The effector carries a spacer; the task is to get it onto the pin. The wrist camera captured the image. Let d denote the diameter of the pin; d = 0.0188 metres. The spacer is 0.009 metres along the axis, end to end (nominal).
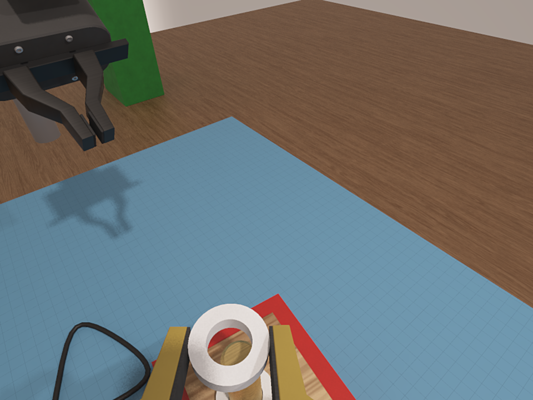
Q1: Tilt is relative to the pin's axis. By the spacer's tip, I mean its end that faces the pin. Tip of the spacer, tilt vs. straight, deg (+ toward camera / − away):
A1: -5°
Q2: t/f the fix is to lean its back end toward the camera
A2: false
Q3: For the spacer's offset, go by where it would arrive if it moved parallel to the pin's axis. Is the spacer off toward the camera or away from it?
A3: toward
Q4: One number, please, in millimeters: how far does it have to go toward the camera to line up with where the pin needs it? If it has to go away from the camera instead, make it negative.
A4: -3.8 mm
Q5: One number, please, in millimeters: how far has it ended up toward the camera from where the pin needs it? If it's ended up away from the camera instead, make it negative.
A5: +3.8 mm
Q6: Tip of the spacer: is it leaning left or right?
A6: Left.
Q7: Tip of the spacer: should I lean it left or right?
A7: Right.
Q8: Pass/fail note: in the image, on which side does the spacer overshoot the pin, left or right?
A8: Left
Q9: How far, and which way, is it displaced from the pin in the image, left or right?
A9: 3.6 mm left
